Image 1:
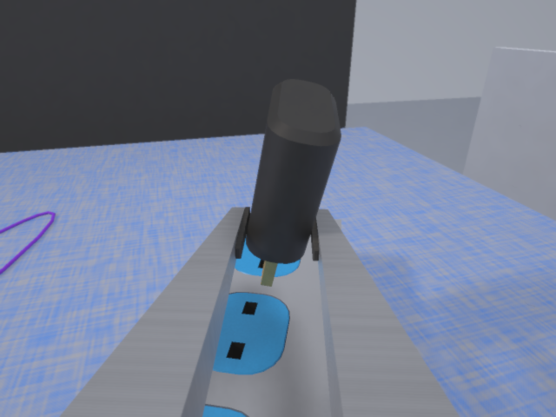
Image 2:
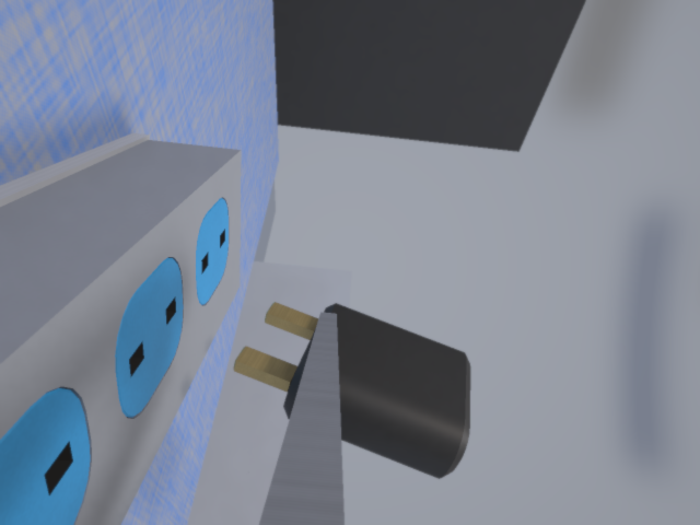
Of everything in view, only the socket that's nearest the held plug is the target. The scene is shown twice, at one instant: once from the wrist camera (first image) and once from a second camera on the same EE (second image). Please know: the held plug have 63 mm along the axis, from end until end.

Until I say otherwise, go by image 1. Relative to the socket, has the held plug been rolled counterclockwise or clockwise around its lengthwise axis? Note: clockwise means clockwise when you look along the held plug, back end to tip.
counterclockwise

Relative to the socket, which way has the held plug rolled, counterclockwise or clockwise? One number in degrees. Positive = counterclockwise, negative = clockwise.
7

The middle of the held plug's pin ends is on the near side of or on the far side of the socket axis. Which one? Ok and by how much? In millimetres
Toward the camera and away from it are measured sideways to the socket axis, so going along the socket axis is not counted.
13 mm to the far side

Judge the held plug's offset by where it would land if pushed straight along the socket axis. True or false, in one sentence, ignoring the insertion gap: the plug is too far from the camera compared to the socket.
True, it is too far from the camera.

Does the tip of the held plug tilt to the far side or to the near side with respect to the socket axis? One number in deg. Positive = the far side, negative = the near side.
12

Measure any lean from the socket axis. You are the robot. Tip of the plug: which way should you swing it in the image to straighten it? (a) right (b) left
a

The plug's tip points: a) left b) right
a

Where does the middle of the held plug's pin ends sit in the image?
(268, 258)

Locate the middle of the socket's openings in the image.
(243, 327)

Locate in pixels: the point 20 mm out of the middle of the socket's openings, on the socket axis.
(241, 284)

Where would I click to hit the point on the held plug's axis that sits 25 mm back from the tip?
(281, 207)

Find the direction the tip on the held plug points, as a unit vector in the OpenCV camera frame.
[-0.18, 0.77, 0.61]

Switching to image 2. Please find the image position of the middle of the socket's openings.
(155, 332)

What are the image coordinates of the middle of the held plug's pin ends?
(254, 333)

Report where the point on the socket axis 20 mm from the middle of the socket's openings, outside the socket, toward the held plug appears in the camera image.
(234, 340)

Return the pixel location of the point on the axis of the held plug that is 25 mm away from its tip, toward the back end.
(334, 364)

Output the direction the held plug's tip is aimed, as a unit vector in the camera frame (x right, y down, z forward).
[-0.93, -0.35, 0.04]

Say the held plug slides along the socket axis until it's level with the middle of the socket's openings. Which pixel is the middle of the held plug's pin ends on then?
(177, 325)

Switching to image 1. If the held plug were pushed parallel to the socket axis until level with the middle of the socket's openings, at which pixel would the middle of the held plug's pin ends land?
(269, 304)
